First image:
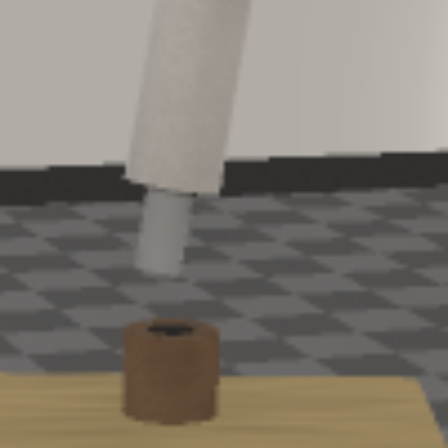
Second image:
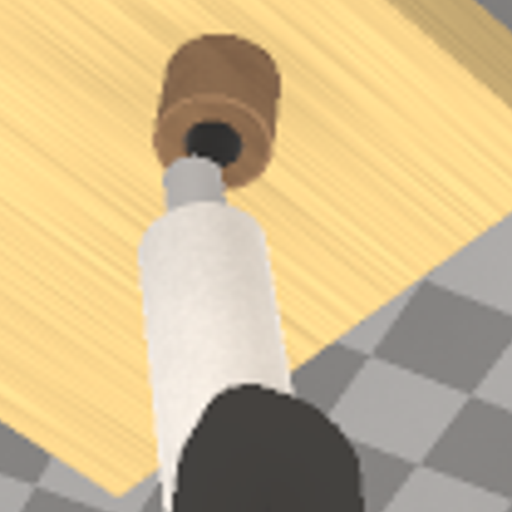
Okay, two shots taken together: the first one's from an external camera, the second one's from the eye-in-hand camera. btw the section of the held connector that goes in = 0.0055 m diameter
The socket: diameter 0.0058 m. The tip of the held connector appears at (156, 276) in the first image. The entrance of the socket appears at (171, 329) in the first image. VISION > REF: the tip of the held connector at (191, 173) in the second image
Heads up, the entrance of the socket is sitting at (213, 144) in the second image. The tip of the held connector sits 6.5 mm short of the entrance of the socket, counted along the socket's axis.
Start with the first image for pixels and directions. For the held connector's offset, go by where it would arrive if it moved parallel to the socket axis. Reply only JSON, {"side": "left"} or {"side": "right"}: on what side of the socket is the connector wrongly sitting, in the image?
{"side": "left"}
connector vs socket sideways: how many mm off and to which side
2 mm, left
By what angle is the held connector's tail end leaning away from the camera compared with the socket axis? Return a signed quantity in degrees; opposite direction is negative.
7
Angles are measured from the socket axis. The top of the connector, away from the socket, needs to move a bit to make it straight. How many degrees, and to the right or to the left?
9° to the left
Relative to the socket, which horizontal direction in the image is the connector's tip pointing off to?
Left
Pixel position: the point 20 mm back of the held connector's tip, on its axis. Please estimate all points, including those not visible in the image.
(184, 111)
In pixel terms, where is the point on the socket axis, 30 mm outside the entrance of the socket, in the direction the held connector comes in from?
(175, 81)
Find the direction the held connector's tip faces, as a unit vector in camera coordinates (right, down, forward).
[-0.18, 0.97, 0.17]
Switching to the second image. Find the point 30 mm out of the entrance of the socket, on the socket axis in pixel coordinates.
(179, 357)
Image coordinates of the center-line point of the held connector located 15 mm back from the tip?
(206, 281)
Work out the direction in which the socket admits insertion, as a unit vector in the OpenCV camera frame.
[0.06, -0.63, 0.77]
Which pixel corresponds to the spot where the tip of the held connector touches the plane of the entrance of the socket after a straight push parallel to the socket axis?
(198, 132)
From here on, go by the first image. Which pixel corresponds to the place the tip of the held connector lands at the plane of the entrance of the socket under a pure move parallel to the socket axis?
(155, 329)
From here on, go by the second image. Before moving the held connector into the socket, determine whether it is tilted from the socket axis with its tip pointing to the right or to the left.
Left
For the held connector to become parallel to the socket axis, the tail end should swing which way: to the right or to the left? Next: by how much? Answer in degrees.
11 degrees left
